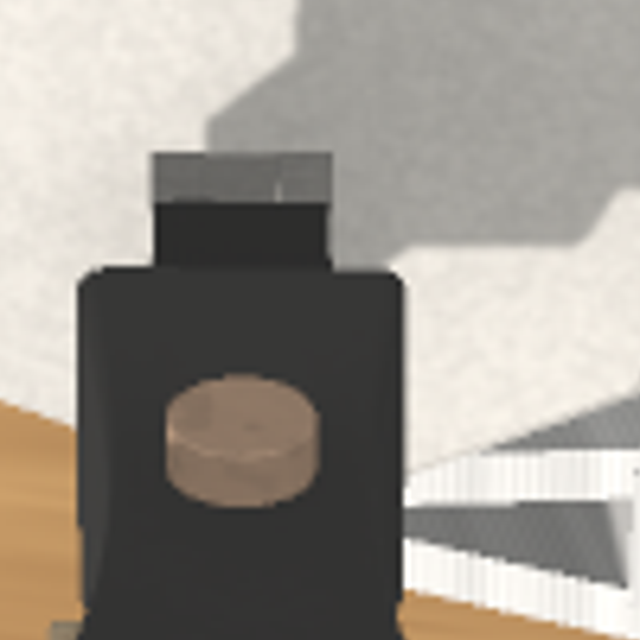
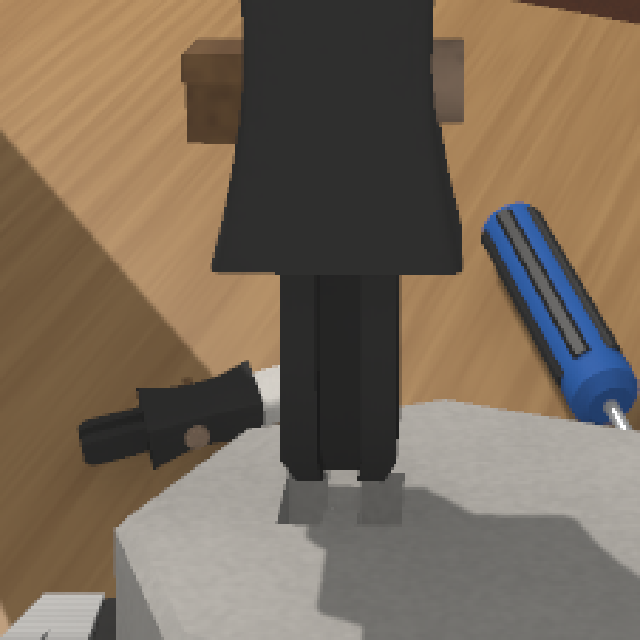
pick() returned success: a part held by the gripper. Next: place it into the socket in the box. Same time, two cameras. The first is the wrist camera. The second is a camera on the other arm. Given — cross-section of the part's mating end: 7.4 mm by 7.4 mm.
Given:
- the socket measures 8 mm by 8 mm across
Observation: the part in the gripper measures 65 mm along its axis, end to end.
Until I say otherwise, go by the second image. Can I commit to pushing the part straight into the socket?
Yes. It's lined up and straight, so push it straight in.

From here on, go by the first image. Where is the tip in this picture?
(241, 260)

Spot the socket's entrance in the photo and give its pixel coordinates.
(241, 233)

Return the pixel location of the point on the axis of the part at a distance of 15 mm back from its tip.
(241, 447)

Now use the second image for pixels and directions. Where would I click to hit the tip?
(342, 463)

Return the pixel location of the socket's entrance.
(342, 497)

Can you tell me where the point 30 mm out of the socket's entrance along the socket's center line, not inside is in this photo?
(341, 50)

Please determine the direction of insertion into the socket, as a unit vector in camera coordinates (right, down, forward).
[0.00, 1.00, 0.10]

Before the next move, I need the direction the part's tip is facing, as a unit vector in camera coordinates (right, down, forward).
[0.00, 1.00, 0.10]

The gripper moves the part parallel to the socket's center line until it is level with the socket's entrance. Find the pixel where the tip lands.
(342, 497)

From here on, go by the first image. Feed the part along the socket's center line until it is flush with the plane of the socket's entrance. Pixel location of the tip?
(241, 233)
